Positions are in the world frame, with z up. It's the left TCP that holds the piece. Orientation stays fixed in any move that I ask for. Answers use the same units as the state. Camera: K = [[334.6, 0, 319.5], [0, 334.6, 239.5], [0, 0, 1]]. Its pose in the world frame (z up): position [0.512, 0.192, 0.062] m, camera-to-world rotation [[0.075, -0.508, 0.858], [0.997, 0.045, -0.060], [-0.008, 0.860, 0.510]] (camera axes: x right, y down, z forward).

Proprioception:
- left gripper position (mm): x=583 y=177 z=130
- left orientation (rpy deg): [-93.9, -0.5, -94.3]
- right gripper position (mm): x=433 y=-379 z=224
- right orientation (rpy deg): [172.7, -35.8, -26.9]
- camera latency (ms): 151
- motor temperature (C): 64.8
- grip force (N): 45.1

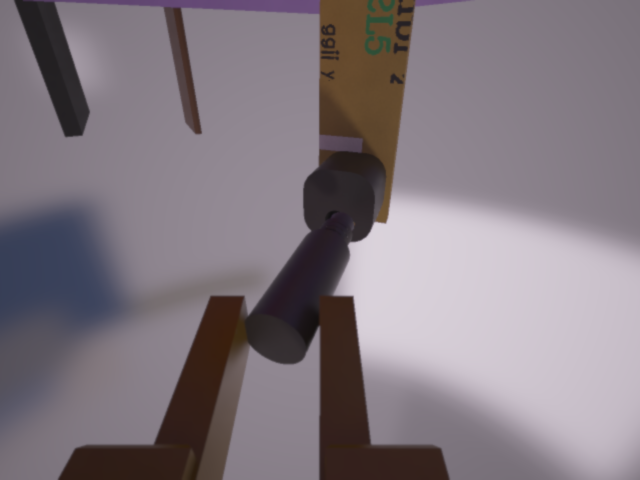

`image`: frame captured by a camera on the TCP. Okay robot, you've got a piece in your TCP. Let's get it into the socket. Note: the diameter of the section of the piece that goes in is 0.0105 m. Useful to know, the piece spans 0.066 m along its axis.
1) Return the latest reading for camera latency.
151 ms
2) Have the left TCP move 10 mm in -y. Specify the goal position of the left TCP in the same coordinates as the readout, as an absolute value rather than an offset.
x=583 y=167 z=130
